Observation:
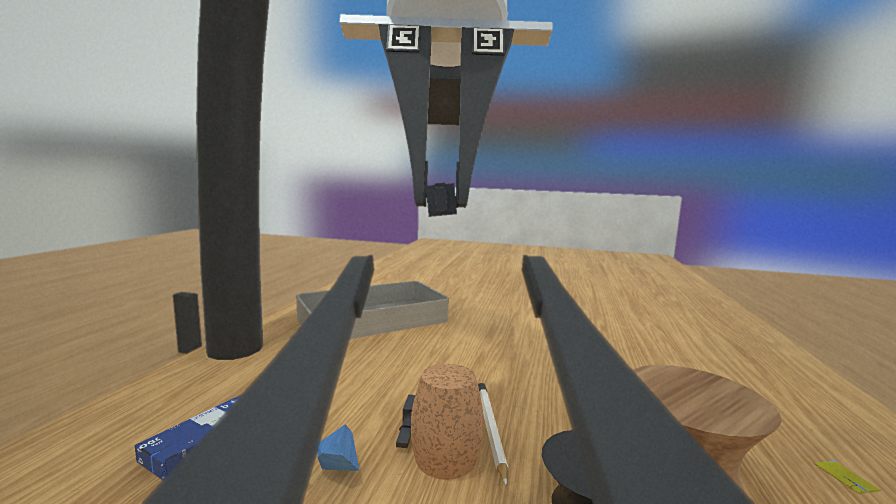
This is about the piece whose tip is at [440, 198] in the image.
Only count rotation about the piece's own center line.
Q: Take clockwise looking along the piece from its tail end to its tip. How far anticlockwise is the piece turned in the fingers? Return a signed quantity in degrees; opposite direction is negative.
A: -7
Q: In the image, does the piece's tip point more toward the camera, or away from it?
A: toward
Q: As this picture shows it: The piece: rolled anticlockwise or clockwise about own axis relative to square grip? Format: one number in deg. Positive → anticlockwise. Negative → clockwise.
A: 7
